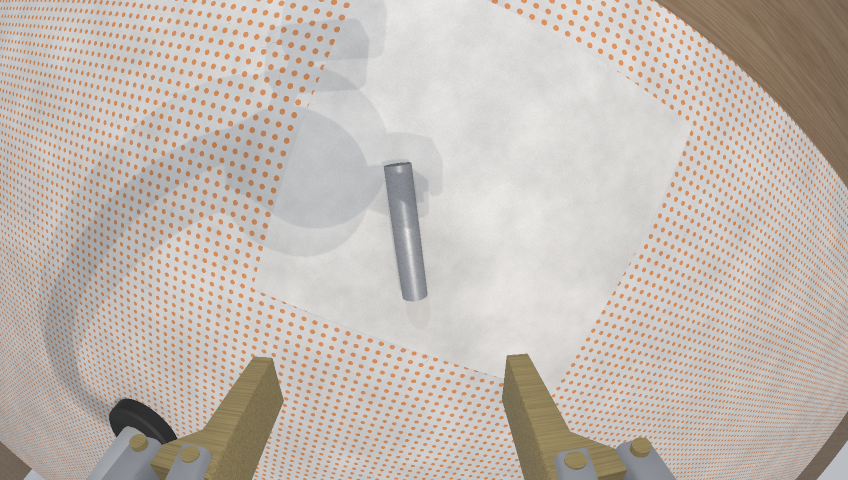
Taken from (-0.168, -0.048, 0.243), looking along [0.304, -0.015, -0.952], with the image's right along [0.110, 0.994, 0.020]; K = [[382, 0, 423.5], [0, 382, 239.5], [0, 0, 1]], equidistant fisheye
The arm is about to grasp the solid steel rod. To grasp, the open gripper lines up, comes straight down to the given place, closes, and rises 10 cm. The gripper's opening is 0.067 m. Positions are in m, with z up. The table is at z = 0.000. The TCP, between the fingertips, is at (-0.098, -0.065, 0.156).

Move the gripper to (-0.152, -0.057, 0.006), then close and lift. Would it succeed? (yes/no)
no
